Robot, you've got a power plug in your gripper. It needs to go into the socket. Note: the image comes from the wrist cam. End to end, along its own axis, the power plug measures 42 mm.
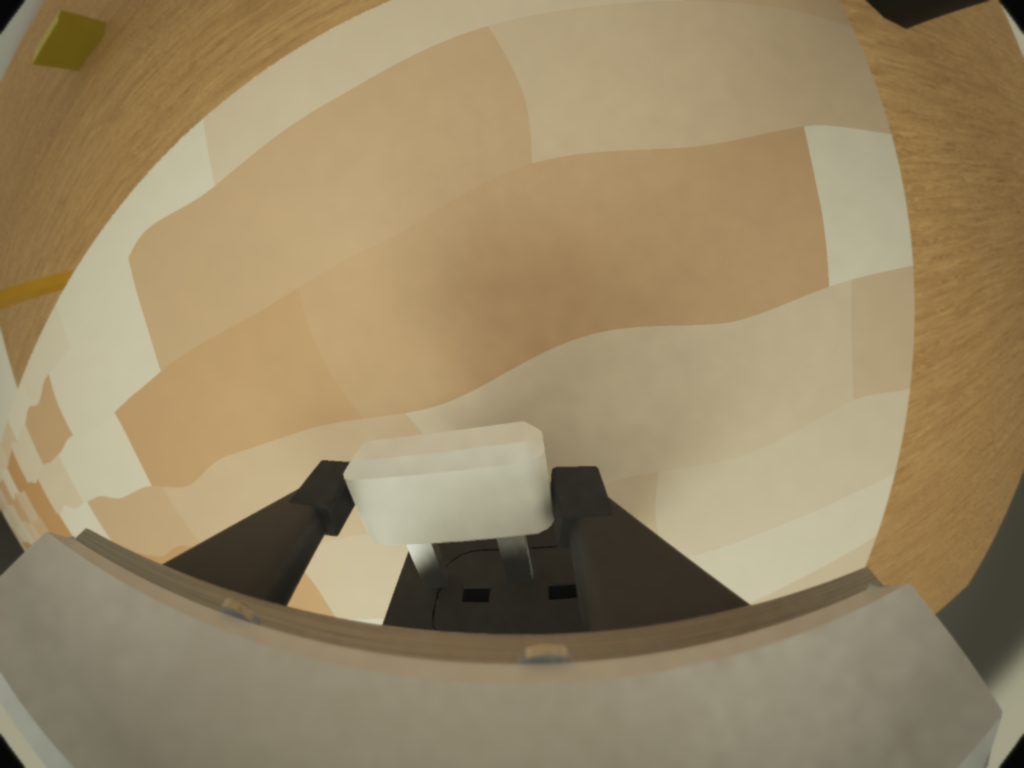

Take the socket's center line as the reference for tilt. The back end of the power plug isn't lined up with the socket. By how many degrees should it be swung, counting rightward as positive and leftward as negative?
+3°

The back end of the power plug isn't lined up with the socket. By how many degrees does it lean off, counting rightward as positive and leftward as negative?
-3°

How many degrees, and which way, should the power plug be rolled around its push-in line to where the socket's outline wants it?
2° clockwise.

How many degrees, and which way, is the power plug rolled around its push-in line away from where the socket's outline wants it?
2° counterclockwise.

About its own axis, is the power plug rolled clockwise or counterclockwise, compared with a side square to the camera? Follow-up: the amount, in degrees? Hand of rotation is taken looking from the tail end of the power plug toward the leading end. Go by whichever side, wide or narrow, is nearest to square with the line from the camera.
Clockwise, 17 deg

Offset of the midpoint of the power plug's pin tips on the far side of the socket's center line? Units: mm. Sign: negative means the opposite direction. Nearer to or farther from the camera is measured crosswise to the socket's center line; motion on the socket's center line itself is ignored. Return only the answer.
5

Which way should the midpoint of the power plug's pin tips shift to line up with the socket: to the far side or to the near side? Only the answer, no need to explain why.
Near side

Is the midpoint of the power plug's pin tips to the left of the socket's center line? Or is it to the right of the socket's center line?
Left

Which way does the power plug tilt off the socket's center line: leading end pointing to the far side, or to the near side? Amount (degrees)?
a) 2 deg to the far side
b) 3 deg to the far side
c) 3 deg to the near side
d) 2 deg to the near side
d

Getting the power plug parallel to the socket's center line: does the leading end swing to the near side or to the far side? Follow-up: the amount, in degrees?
Far side, 2 deg

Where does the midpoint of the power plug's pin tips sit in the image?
x=478, y=581

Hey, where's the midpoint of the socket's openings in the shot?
x=518, y=593

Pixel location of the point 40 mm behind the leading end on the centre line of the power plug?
x=439, y=450

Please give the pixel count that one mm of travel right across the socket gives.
3.9

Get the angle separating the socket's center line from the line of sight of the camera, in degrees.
39 deg

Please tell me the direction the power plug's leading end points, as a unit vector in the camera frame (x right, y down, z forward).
[0.16, 0.93, 0.32]

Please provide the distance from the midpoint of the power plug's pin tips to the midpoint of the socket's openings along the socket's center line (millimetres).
2 mm

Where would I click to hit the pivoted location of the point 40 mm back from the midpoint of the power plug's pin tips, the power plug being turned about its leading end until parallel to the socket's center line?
x=448, y=451

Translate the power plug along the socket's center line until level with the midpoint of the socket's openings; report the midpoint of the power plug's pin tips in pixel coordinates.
x=479, y=585
